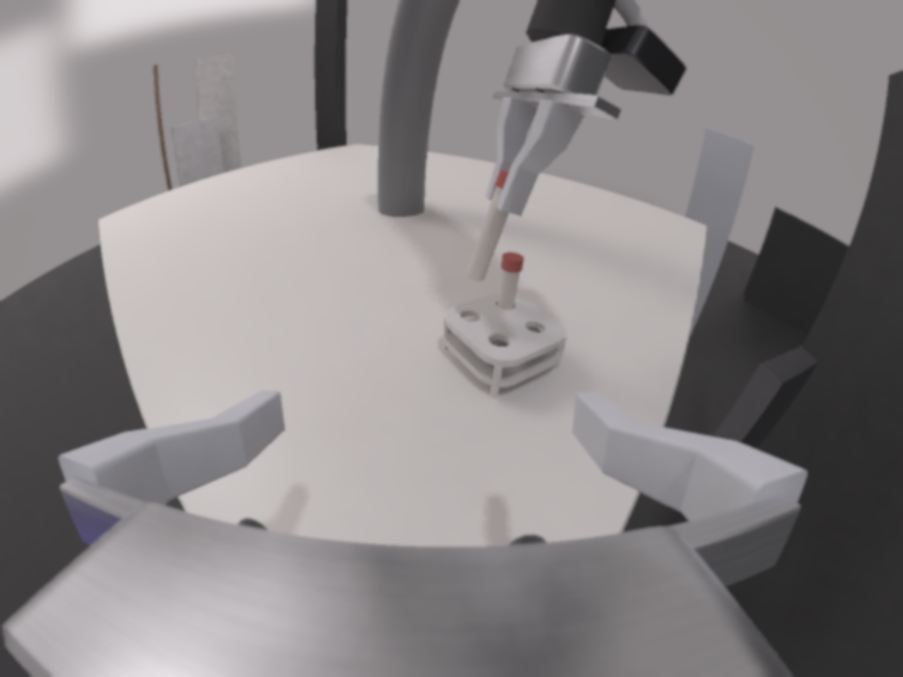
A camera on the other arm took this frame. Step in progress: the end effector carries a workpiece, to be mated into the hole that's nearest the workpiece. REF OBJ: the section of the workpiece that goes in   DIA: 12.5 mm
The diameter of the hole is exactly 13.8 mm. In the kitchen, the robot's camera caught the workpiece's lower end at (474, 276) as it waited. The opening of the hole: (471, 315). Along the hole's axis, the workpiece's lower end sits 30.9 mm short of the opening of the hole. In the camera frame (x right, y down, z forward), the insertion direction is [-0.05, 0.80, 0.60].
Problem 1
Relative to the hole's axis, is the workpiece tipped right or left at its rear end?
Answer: Right

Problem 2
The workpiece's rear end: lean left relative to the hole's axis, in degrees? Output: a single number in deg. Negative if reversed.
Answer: -14

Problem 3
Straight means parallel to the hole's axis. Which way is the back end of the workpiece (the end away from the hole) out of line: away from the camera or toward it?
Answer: Away from the camera

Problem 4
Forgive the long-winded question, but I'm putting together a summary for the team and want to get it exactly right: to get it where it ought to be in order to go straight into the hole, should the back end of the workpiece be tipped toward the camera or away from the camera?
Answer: Toward

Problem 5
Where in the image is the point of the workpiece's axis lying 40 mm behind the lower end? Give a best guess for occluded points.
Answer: (495, 220)

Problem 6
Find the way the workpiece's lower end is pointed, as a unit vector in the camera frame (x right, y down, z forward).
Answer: [-0.29, 0.80, 0.53]

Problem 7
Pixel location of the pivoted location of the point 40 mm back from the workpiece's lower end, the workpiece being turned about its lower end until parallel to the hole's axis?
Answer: (480, 218)

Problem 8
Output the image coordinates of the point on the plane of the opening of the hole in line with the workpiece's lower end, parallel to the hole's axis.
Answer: (471, 316)

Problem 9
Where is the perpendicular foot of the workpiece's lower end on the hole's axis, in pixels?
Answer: (474, 275)
